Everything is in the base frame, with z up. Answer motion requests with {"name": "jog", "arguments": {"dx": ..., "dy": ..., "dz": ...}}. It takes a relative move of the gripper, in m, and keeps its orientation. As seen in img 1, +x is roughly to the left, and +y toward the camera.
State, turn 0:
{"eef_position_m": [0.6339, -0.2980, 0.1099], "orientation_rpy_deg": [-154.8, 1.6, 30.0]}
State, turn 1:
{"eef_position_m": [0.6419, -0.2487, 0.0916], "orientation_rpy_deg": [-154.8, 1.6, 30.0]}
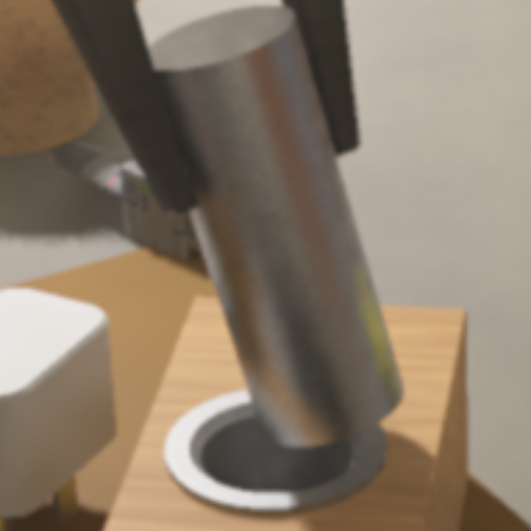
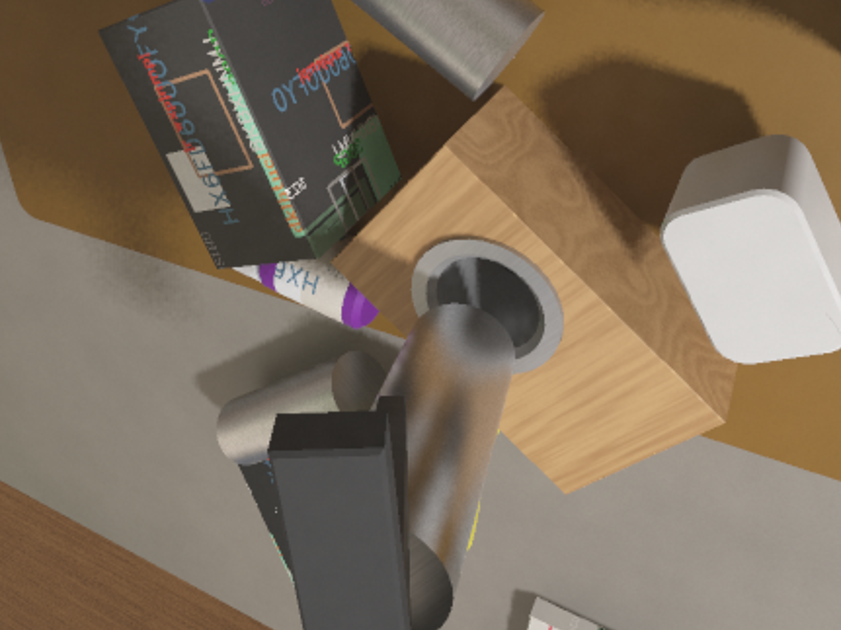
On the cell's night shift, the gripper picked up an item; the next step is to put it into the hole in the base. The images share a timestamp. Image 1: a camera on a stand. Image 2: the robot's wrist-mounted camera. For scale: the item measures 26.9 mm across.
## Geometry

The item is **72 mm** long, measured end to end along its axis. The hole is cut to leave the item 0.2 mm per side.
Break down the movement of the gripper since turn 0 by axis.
[0.0080, 0.0493, -0.0183]
